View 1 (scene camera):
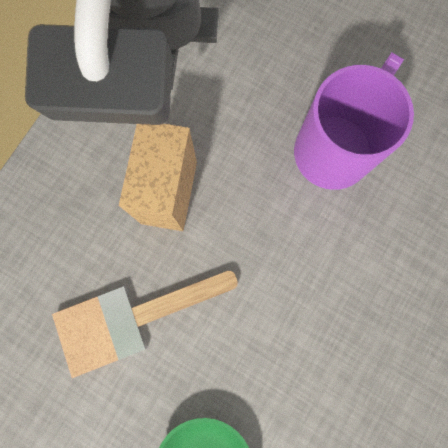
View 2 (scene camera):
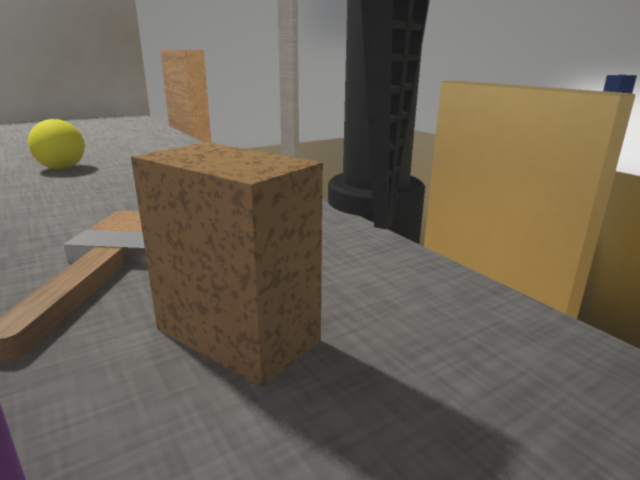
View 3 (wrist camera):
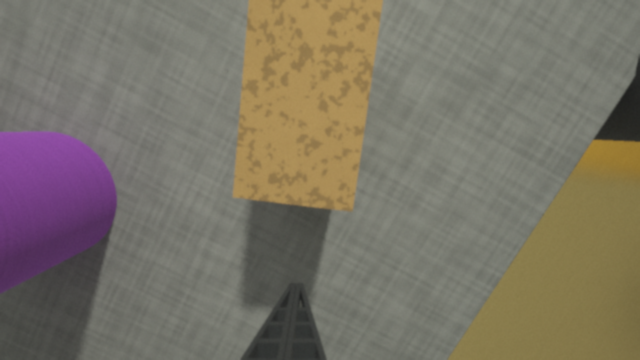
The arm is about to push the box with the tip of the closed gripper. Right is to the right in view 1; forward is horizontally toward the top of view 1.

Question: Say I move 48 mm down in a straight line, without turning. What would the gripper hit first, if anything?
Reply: Nothing
